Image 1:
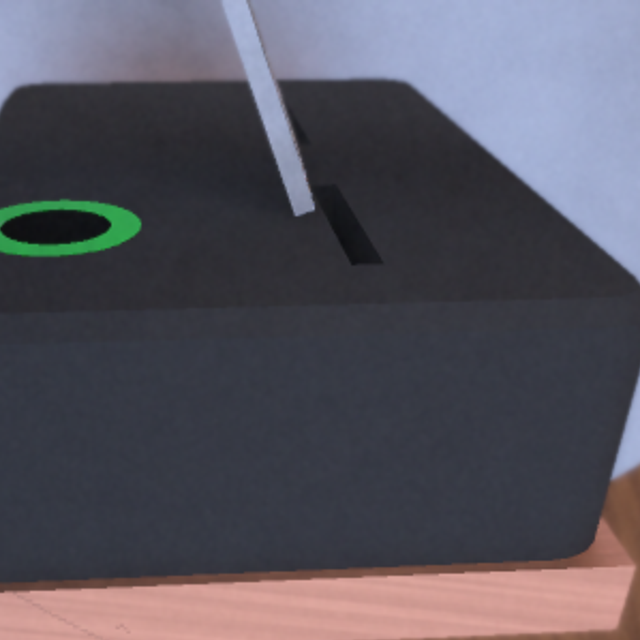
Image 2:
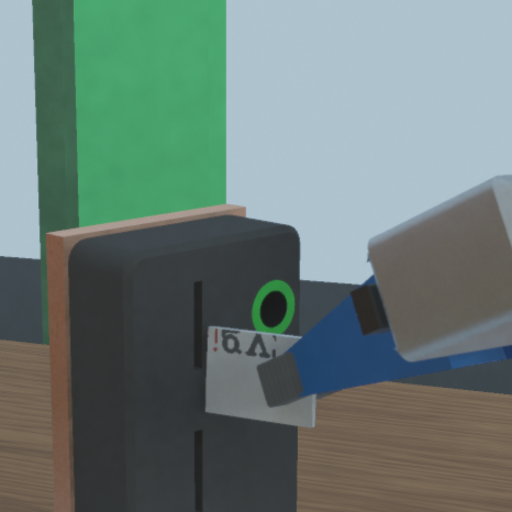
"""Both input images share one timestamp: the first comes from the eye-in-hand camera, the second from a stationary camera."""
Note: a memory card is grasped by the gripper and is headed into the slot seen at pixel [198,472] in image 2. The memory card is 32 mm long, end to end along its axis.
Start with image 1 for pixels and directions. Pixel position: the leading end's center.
[296, 177]
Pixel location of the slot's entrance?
[286, 120]
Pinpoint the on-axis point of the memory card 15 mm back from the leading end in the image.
[250, 39]
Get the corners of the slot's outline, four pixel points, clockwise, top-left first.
[264, 101], [285, 100], [311, 143], [287, 144]
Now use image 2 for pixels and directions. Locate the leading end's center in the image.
[207, 369]
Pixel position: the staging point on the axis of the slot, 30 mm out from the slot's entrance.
[273, 500]
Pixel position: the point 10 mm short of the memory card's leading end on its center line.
[240, 373]
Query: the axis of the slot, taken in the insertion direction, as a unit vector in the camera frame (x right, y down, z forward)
[-0.60, -0.20, 0.78]
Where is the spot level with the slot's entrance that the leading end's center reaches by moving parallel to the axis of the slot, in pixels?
[206, 368]
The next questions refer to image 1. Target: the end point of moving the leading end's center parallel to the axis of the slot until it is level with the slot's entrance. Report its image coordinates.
[296, 184]
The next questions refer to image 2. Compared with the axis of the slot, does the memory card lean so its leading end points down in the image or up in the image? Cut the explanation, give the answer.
Down
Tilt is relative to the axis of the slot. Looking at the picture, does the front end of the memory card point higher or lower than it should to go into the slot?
lower
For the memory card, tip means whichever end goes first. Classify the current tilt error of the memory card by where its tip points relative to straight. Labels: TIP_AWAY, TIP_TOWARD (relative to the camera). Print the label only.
TIP_TOWARD
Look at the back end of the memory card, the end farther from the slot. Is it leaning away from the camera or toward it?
Away
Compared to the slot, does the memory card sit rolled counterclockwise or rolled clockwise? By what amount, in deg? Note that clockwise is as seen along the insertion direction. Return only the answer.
Clockwise, 4°
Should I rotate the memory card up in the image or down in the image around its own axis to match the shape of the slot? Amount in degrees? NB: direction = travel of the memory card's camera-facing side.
Down, 4°
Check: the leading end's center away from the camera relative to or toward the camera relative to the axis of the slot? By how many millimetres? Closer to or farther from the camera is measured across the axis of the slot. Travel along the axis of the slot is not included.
Toward, 10 mm
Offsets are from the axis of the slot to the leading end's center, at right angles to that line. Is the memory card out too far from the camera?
No
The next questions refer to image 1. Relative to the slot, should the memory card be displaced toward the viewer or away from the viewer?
Away from the viewer
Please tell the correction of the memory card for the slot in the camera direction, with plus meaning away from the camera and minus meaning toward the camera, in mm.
+30 mm
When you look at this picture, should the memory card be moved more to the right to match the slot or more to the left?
left
